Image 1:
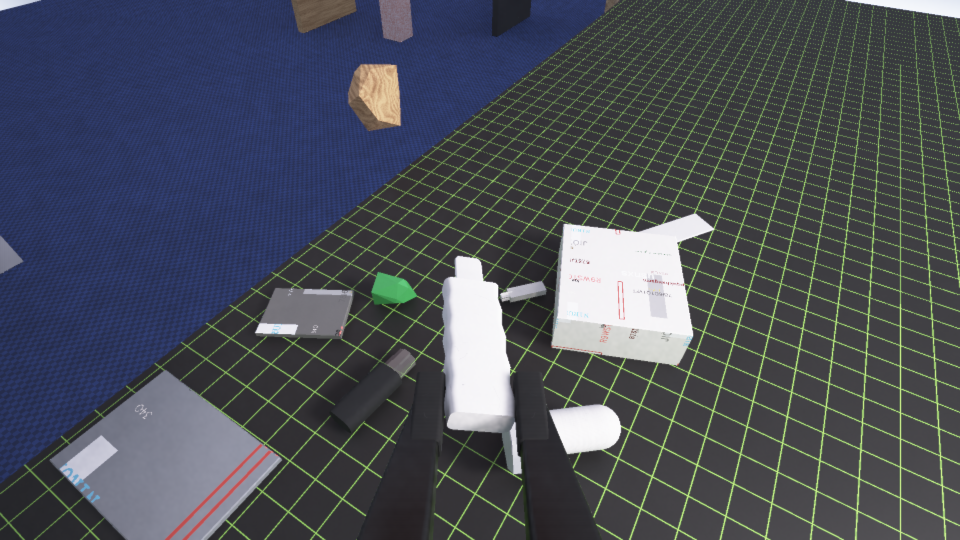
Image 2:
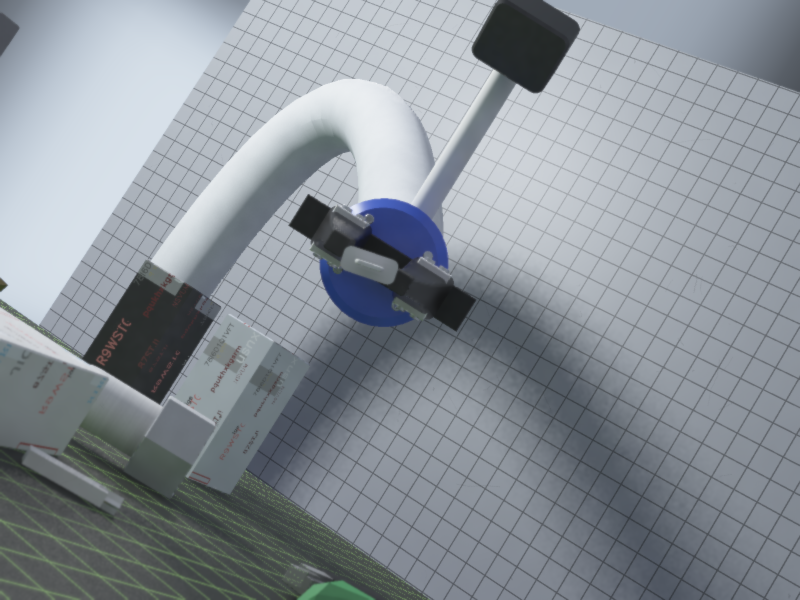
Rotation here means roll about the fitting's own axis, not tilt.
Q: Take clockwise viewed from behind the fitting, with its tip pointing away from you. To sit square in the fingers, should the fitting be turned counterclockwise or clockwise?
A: counterclockwise
